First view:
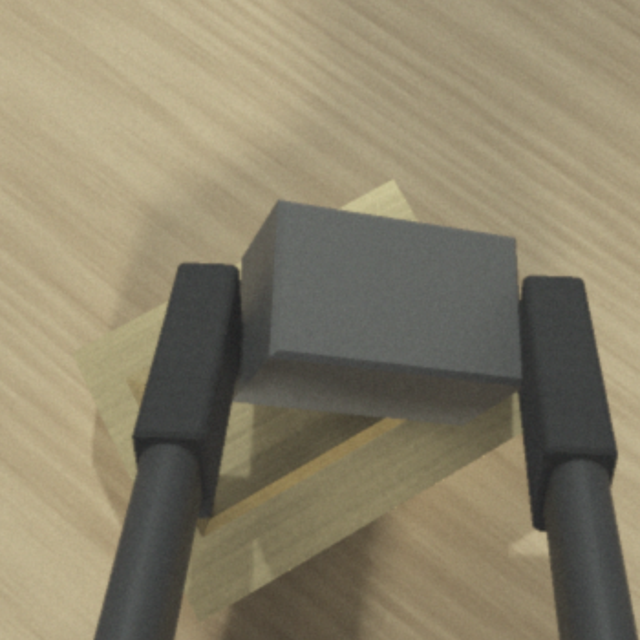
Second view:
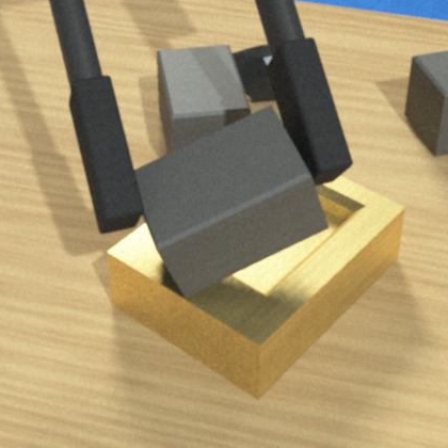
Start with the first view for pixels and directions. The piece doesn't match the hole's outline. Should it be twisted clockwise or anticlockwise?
anticlockwise
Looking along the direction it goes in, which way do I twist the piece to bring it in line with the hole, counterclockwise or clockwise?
Twist it 31° counterclockwise.
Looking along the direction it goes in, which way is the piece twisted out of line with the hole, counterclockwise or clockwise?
It's twisted 31° clockwise out of line.
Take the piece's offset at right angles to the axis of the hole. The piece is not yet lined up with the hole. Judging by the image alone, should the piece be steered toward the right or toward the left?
Toward the left
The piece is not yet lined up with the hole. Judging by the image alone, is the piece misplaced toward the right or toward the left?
Toward the right
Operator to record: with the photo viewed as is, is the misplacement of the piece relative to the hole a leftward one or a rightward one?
Rightward
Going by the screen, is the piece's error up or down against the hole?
The error is up on the screen.
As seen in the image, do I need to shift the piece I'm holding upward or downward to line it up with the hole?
downward
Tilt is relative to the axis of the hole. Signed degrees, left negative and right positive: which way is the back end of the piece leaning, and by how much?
+20°
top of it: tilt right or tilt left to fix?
left
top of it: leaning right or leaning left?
right
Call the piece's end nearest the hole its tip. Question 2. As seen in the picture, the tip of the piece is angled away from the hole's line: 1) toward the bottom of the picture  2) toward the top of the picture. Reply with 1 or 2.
1
